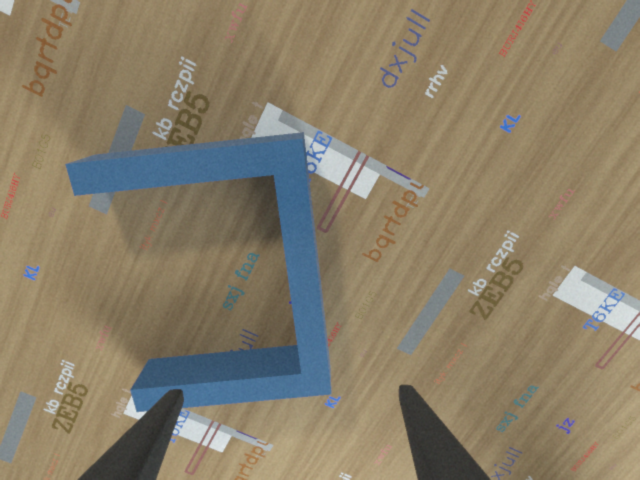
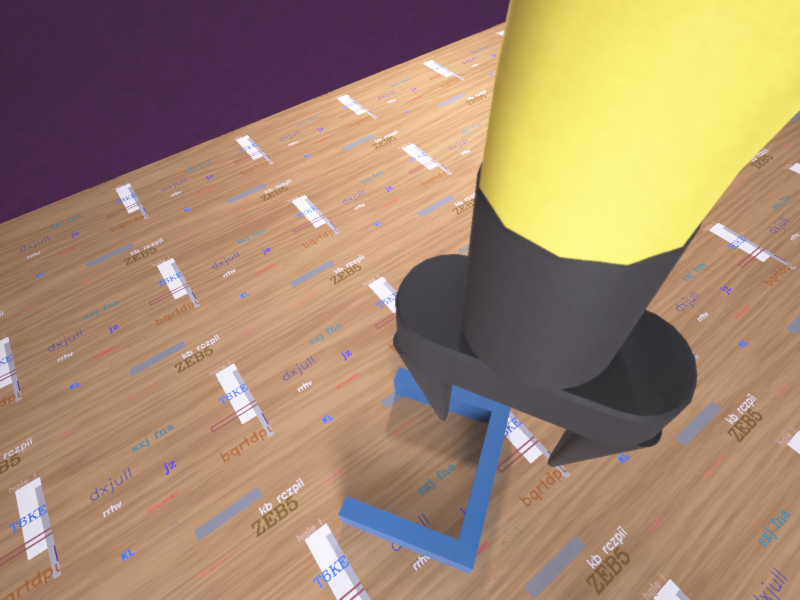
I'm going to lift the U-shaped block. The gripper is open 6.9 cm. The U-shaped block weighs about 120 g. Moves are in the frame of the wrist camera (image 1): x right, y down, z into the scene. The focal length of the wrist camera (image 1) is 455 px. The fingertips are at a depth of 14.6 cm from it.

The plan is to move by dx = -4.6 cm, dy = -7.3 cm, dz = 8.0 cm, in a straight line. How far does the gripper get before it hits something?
About 10.0 cm

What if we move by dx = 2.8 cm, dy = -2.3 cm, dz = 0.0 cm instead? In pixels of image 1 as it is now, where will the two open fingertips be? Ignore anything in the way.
(270, 323) and (485, 318)

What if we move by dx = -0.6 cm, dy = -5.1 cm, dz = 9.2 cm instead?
(225, 237) and (357, 235)

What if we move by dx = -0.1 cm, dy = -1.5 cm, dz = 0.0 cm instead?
(181, 348) and (396, 344)

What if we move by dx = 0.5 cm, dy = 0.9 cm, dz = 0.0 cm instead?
(198, 423) and (412, 419)
